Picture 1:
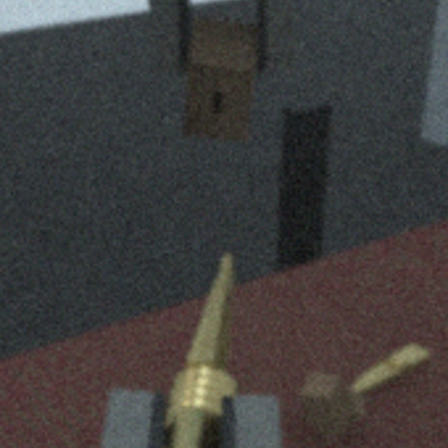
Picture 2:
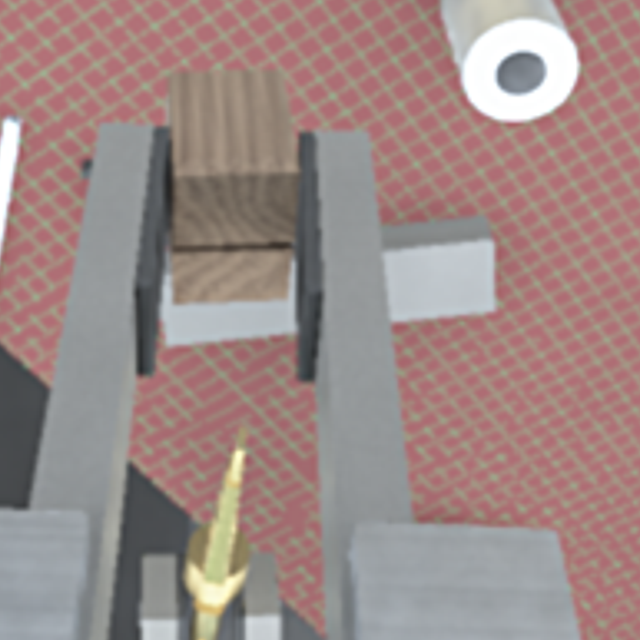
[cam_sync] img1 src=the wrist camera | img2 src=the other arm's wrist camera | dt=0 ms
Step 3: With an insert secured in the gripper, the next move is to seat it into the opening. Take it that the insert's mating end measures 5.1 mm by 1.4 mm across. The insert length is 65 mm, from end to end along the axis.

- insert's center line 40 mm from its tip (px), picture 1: (202, 408)
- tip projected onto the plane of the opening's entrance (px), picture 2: (258, 216)
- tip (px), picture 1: (229, 264)
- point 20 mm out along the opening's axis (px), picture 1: (213, 146)
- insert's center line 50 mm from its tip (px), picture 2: (212, 585)
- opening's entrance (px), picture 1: (218, 102)
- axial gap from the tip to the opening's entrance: 53.4 mm
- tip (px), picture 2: (241, 439)

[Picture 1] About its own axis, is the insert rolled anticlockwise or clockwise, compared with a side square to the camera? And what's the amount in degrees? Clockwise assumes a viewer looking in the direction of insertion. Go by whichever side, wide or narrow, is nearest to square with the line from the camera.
Can't tell exactly from this view: probably between 10° anticlockwise and 40° anticlockwise. I'd look again from closer, or from another side.
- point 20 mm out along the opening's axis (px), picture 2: (220, 343)
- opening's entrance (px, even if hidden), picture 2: (224, 250)
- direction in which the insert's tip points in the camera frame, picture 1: [0.13, -0.67, 0.73]

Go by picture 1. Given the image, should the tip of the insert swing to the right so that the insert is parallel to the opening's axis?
no

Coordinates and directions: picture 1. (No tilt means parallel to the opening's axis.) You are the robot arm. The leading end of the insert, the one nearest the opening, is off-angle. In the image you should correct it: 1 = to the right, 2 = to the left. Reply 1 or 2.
2

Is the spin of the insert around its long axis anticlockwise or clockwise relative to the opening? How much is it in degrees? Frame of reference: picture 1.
Can't tell exactly from this view: probably between 3° anticlockwise and 31° anticlockwise. A closer look or another angle would help.
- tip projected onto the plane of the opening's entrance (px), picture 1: (238, 129)

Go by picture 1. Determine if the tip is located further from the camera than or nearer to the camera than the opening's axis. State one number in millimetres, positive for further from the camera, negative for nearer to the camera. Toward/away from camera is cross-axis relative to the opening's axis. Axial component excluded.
6.2

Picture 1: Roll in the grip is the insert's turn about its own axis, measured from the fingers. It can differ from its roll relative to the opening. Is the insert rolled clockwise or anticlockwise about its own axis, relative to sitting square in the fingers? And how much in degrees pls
Hard to tell from this view: somewhere between 5° clockwise and 23° anticlockwise. A closer look or another angle would help.
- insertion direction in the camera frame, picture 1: [0.06, -0.66, 0.74]
